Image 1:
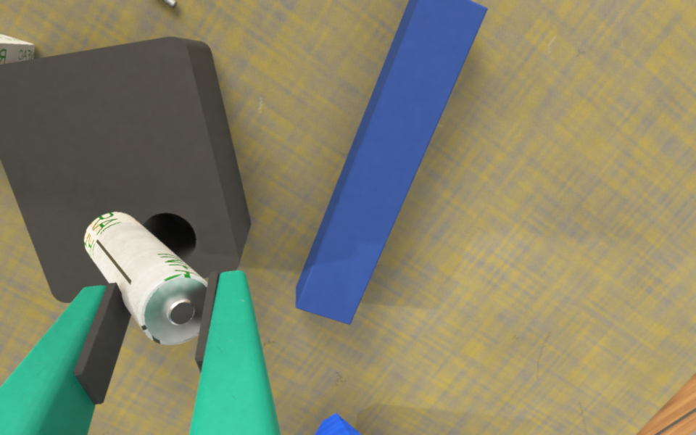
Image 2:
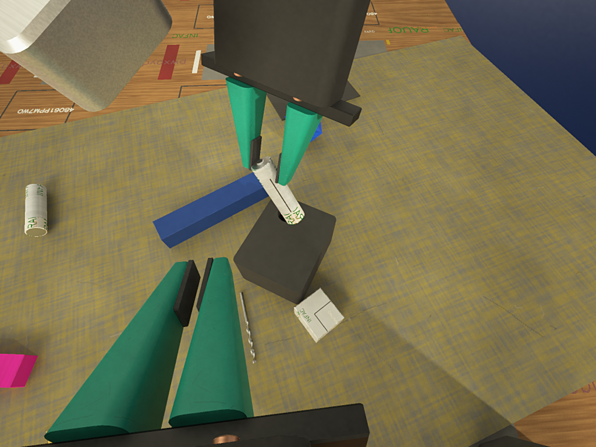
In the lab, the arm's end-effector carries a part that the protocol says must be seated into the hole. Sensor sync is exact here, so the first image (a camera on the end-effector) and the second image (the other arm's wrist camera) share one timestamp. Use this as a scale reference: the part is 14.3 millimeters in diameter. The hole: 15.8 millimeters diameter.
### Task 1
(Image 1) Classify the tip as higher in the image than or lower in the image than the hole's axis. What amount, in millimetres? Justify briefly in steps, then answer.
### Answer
Tip at (113, 238), hole at (168, 239)
Gap along the axis ≈ 10.4 mm
Pushed straight in, it lands at (126, 225)
Its miss has a component of 14.6 px up in the image
Scale that way ≈ 3.34 px/mm
Offset = 14.6 / 3.34 = 4.4 mm
=> 4.4 mm higher
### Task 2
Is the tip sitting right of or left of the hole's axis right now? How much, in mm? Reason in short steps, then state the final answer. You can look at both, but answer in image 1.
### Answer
Tip at (113, 238), hole at (168, 239)
Gap along the axis ≈ 10.4 mm
Pushed straight in, it lands at (126, 225)
Its miss has a component of 39.5 px left
Scale that way ≈ 3.61 px/mm
Offset = 39.5 / 3.61 = 10.9 mm
=> 10.9 mm left
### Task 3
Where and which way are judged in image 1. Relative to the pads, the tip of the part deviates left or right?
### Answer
left
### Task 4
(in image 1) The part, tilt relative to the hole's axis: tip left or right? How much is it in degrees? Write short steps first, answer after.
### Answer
Tip at (113, 238)
50 mm back along its center line: (179, 310)
If it were straight, that would be at (10, 337)
The difference has a component of 153.0 px right
At about 5.8 px/mm, that's 153.0 / 5.8 = 26.4 mm
Its rear end leans asin(26.4 / 50) = 32° that way, so its tip points left
=> 32° left
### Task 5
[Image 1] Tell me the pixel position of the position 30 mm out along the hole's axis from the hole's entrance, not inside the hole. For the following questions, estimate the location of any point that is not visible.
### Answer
(135, 283)
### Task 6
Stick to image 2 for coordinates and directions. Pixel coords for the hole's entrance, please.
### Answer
(287, 213)
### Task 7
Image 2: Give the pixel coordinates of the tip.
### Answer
(295, 217)
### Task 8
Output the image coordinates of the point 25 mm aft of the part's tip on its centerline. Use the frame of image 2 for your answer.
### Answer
(279, 192)
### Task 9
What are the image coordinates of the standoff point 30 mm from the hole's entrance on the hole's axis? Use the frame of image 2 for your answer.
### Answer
(286, 191)
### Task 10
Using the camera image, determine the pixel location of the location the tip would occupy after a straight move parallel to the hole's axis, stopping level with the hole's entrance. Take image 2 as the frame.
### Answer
(295, 224)
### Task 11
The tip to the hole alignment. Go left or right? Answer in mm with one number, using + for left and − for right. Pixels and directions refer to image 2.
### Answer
5.9
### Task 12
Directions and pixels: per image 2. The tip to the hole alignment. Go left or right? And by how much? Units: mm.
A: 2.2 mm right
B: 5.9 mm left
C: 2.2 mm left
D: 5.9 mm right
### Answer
B
